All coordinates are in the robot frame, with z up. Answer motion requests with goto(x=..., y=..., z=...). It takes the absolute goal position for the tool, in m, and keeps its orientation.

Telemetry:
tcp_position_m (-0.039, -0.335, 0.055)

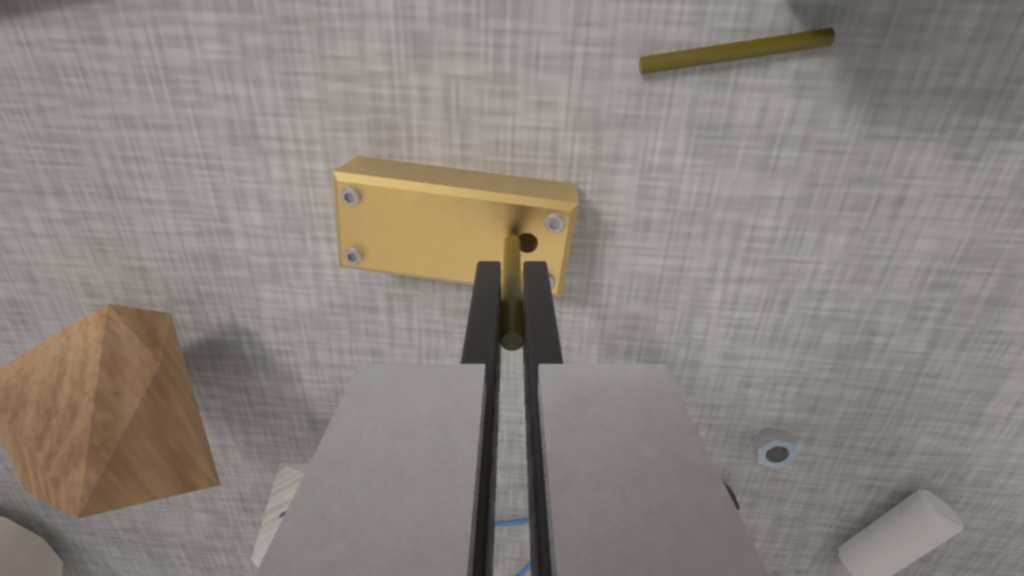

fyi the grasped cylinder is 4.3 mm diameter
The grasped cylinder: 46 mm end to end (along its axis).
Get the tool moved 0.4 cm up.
goto(x=-0.039, y=-0.335, z=0.059)
